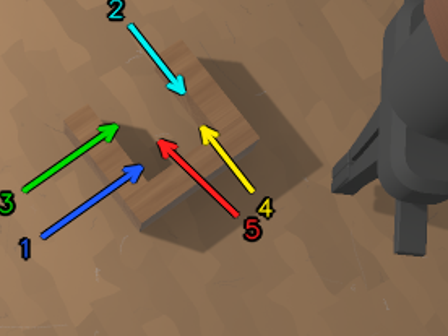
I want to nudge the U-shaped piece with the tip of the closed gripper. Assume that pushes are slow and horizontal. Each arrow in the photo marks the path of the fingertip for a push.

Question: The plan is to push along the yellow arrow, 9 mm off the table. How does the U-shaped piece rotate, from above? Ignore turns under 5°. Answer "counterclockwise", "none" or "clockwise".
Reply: counterclockwise
